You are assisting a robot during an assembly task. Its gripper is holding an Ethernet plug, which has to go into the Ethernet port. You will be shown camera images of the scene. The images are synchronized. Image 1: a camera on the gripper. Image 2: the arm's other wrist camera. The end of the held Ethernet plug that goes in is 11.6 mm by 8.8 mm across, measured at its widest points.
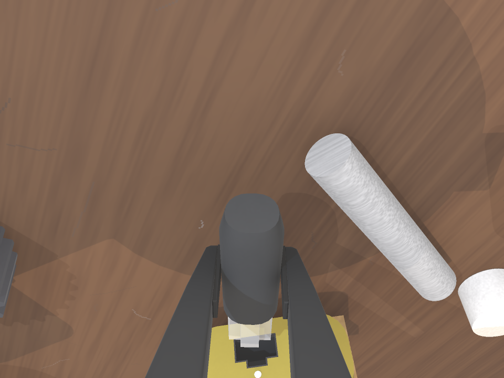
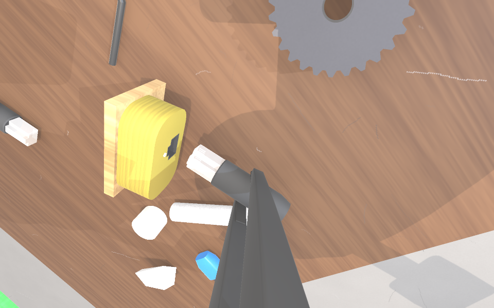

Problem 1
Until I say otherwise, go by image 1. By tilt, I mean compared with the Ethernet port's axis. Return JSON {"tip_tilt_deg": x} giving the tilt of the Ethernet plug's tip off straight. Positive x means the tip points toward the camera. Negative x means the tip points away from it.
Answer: {"tip_tilt_deg": -5}
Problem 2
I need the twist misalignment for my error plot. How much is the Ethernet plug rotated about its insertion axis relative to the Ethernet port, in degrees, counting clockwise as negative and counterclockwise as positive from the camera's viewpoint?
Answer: -6°
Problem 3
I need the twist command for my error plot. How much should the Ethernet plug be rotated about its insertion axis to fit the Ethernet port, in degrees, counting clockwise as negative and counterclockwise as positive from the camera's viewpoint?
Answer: 6°
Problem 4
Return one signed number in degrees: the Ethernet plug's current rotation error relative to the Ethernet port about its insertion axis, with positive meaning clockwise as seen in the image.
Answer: 6
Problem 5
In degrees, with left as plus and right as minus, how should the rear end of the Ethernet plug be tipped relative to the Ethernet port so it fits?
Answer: +8°
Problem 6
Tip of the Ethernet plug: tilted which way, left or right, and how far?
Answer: 8° to the left
